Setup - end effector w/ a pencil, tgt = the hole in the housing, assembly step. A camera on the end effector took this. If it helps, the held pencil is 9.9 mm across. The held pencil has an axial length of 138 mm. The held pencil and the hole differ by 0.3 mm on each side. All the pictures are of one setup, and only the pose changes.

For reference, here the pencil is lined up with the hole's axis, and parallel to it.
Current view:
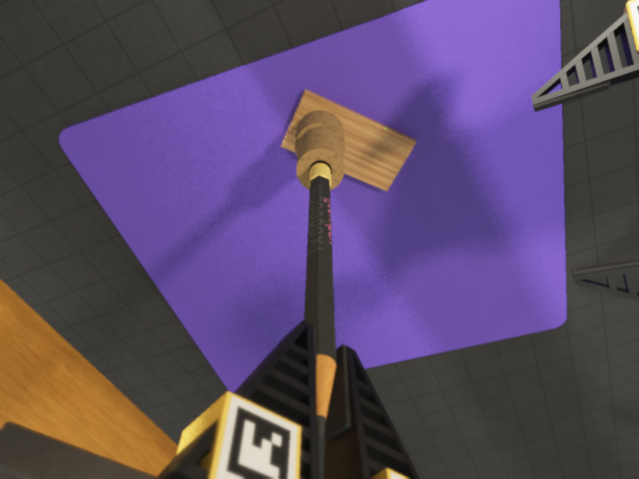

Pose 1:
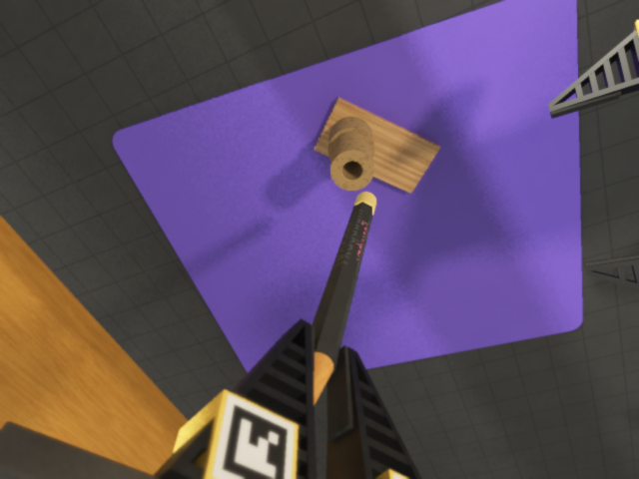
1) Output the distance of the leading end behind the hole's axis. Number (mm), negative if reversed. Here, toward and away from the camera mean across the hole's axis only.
6.5
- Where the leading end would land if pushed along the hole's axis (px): [364, 181]
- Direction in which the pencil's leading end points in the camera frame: [0.20, -0.45, 0.87]

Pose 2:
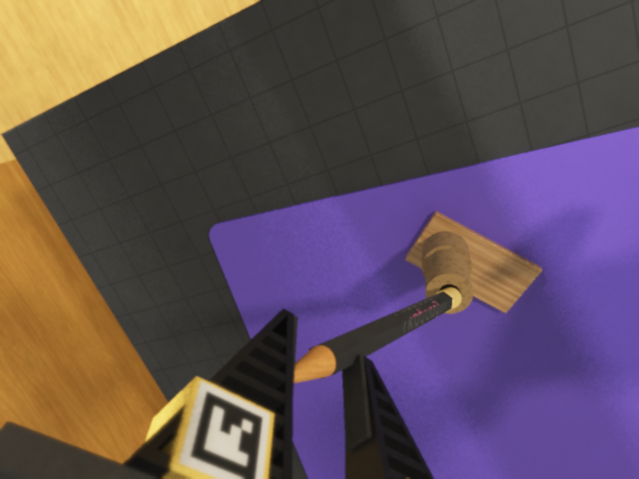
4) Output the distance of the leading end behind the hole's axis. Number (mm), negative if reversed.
-0.9
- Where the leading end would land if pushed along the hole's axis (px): [451, 292]
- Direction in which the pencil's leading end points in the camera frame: [0.54, -0.05, 0.84]

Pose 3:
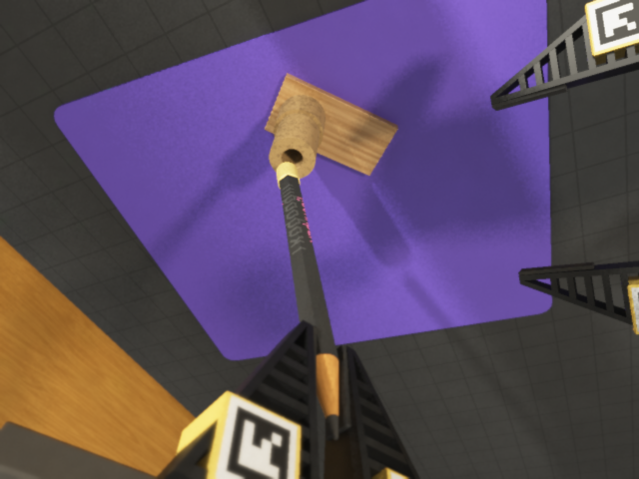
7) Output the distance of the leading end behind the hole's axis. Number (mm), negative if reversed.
0.9
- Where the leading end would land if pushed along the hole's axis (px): [289, 160]
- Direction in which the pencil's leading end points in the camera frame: [-0.14, -0.57, 0.81]

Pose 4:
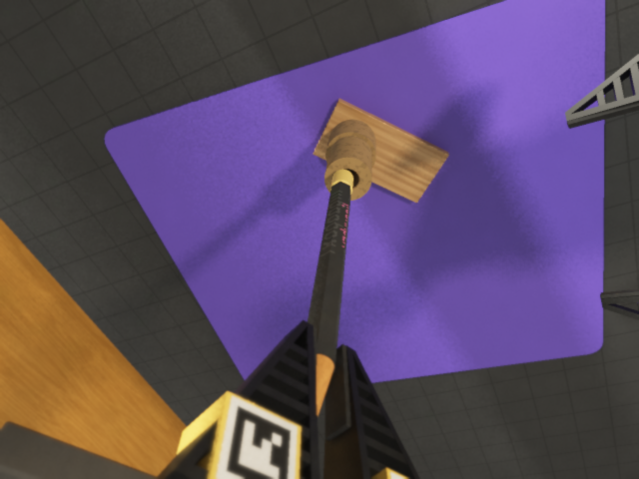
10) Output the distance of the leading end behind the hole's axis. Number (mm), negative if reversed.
-0.9
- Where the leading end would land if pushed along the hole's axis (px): [343, 177]
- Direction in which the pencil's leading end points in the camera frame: [0.10, -0.54, 0.83]

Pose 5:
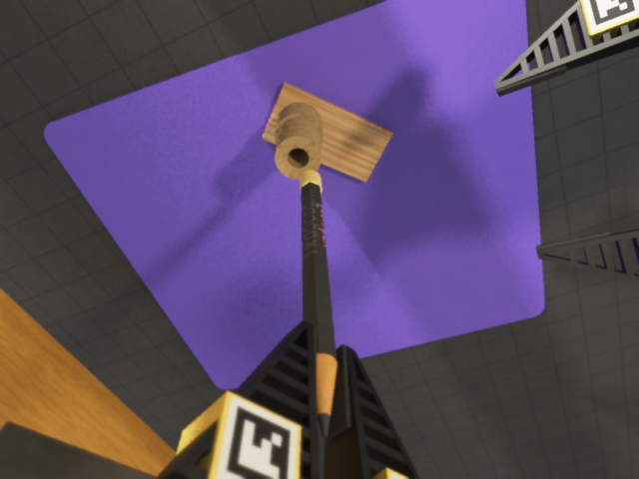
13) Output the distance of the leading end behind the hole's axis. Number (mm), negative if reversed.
5.4
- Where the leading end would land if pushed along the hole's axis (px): [310, 169]
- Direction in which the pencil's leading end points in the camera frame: [-0.04, -0.54, 0.84]
